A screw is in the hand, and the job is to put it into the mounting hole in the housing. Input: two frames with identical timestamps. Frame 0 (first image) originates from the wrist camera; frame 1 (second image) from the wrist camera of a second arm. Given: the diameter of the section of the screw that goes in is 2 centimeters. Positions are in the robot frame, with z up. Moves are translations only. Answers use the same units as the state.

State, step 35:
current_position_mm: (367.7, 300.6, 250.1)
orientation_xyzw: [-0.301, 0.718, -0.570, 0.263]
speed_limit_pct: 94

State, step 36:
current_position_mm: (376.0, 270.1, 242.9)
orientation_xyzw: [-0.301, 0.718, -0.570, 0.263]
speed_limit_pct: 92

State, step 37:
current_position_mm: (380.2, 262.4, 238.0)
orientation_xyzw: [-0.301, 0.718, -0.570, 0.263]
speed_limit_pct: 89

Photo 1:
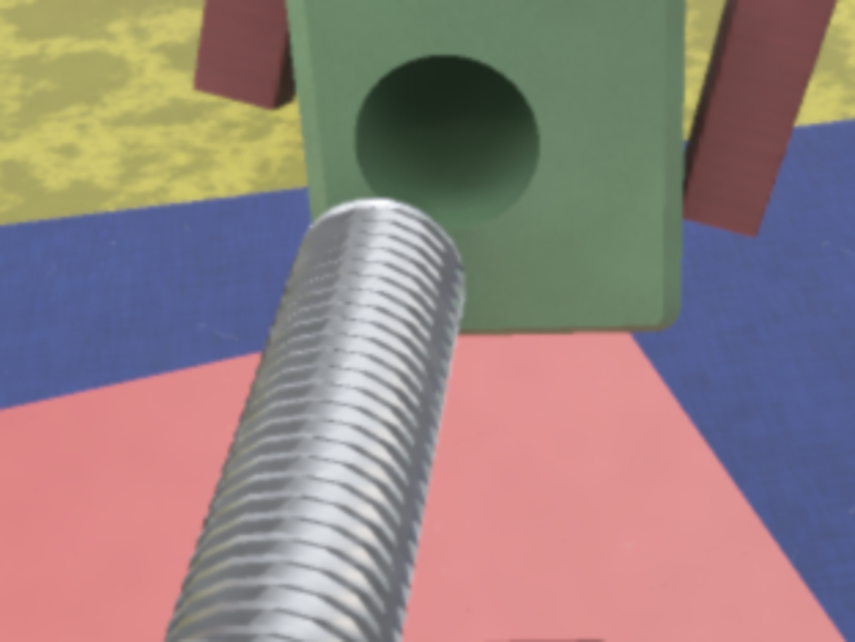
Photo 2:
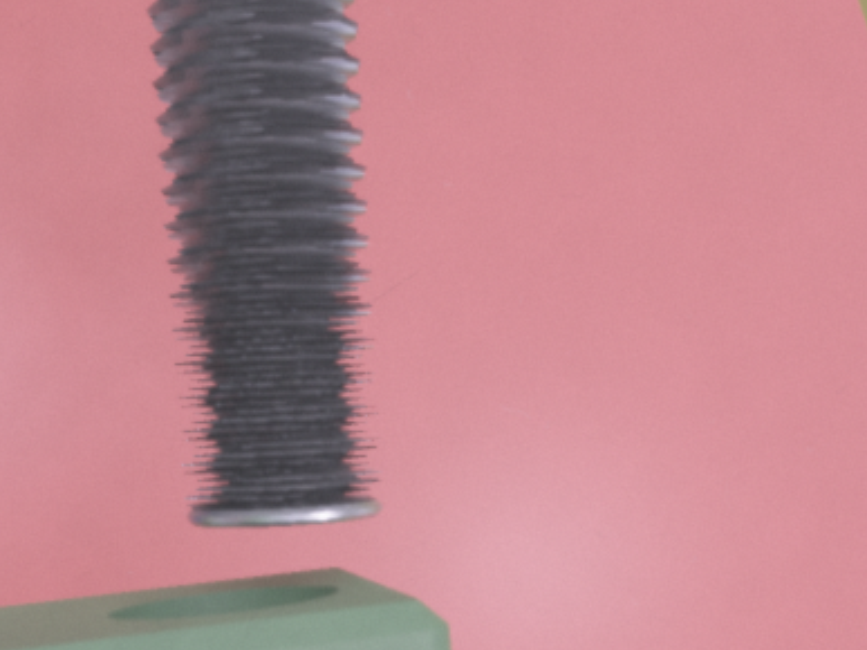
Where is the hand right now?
(380.2, 262.4, 238.0)
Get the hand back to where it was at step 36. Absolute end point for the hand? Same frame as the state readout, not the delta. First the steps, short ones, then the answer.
Now at (380.2, 262.4, 238.0)
Move by (-4.2, 7.7, 4.9)
x: 380.2 - 4.2 = 376.0
y: 262.4 + 7.7 = 270.1
z: 238.0 + 4.9 = 242.9
So: (376.0, 270.1, 242.9)
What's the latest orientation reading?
[-0.301, 0.718, -0.570, 0.263]
